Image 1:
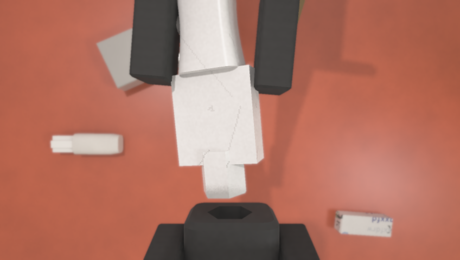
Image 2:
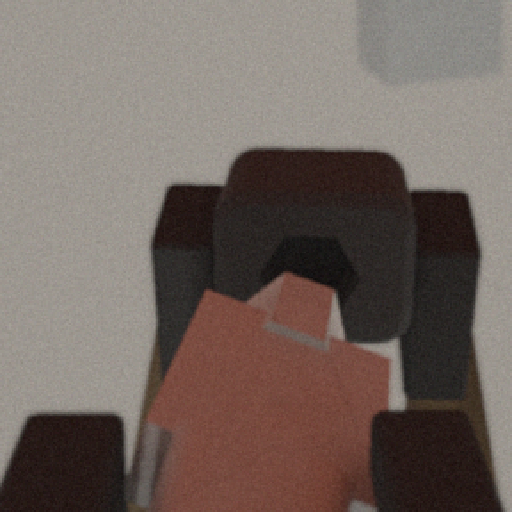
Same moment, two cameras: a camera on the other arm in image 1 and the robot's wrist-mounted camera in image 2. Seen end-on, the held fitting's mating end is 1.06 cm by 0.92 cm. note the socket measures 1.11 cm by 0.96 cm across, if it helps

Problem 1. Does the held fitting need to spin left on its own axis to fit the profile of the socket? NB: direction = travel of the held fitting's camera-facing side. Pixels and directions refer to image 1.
No
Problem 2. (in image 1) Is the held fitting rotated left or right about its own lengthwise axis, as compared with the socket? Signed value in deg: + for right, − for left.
-18
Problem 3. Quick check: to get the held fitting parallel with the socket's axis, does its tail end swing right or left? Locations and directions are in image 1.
Right
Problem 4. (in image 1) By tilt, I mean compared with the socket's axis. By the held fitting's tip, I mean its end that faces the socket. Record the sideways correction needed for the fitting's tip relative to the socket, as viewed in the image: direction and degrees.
Left, 5°
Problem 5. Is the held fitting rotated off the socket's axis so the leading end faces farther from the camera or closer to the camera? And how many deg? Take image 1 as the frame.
1° farther
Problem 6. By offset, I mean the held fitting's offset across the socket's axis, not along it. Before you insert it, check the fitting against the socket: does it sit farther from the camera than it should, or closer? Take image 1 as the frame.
Closer
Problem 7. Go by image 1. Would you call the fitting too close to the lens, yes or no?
Yes
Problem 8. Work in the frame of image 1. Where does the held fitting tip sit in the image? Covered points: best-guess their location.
[224, 192]
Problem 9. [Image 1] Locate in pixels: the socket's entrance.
[229, 212]
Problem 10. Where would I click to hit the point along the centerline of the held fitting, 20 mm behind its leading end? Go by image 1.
[217, 108]
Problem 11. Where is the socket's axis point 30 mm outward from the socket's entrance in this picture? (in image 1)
[229, 88]
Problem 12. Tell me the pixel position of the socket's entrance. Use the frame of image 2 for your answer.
[309, 278]
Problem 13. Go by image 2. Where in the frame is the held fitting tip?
[296, 316]
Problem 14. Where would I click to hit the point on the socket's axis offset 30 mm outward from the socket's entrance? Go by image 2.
[300, 452]
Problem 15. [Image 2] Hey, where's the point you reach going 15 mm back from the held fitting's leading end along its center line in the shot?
[275, 401]
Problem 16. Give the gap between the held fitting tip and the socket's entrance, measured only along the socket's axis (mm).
5
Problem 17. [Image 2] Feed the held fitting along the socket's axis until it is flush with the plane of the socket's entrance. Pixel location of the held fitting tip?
[298, 293]
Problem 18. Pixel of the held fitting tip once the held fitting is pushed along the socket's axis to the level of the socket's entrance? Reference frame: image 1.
[224, 214]
